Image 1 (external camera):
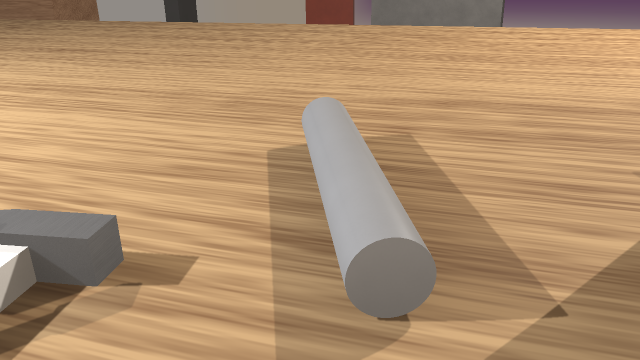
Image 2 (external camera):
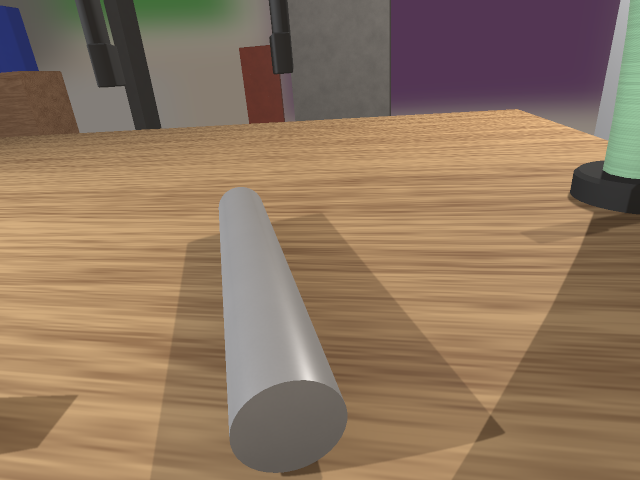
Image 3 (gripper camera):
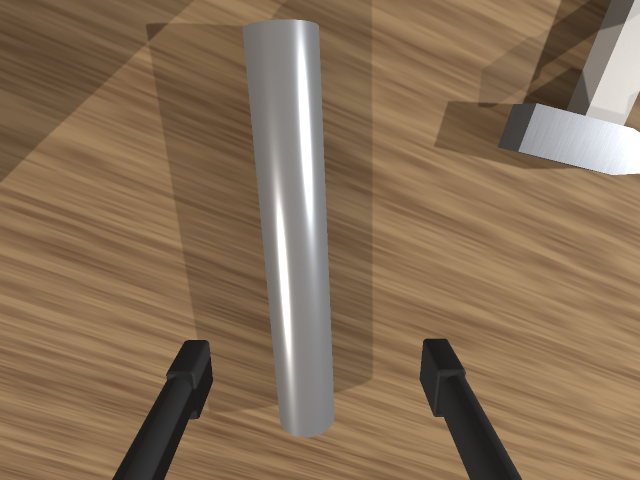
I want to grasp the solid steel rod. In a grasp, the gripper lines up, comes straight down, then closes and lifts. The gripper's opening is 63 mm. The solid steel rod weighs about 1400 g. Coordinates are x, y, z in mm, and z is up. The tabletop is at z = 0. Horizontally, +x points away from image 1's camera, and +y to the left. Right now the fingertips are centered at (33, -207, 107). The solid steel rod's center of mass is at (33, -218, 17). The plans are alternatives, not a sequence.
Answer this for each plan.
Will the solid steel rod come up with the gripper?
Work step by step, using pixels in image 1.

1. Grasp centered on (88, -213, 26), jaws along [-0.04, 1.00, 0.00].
Open fingertips: (284, 127) and (386, 124)
Their height above the table: 26 mm
Way in: clear.
The fingers overlap it by 7 mm from their tips.
They meet a corner or a slope.
That's too steep for friction to hold.
Answer: No

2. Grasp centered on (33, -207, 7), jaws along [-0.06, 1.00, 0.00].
Open fingertips: (268, 191) and (385, 187)
Their height above the table: 7 mm
Way in: clear.
The fingers overlap it by 26 mm from their tips.
Width at the pads: 32 mm
Once gripped, the pads press on it head-on.
Weight: about 1400 g
Center of mass: (347, 173), 1 mm horizontally from the middle of where it's gripped
The pads can hold that.
Answer: Yes

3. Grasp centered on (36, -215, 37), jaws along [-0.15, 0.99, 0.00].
Open fingertips: (280, 138) and (399, 131)
Their height above the table: 37 mm
Way in: clear.
Between the pads: nothing. They close 4 mm short of it.
Answer: No
